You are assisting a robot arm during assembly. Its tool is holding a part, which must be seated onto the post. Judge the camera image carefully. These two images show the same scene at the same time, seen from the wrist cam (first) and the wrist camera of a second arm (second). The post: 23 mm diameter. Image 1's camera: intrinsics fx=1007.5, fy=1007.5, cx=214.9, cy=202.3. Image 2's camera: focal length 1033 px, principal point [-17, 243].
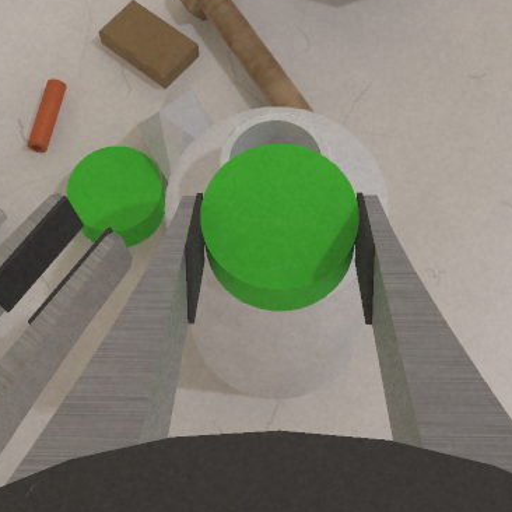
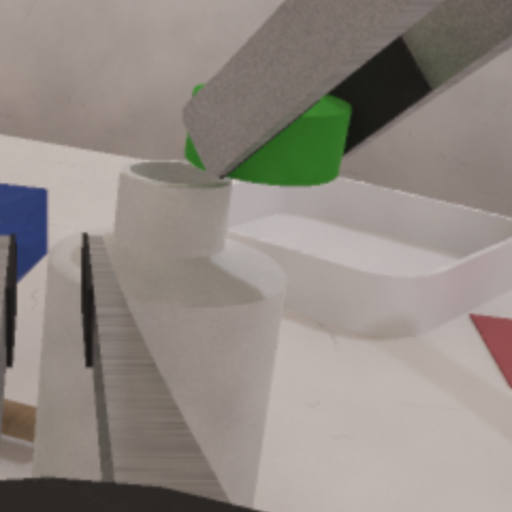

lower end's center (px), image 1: [279, 240]
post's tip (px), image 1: [275, 160]
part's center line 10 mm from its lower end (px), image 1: [279, 220]
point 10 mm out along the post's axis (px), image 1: [275, 135]
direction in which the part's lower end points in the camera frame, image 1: [0.06, 0.40, 0.92]
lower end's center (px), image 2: [259, 164]
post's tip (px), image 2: [176, 172]
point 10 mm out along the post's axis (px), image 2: [181, 124]
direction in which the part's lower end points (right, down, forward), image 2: [-0.07, 0.94, 0.34]
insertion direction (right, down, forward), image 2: [-0.05, 0.95, 0.31]
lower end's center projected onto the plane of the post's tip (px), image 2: [255, 197]
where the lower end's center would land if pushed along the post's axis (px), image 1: [279, 253]

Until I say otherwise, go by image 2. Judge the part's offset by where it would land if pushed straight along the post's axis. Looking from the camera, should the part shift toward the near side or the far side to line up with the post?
Far side

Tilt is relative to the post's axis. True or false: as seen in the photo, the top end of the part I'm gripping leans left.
False

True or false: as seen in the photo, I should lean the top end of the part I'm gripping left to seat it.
True
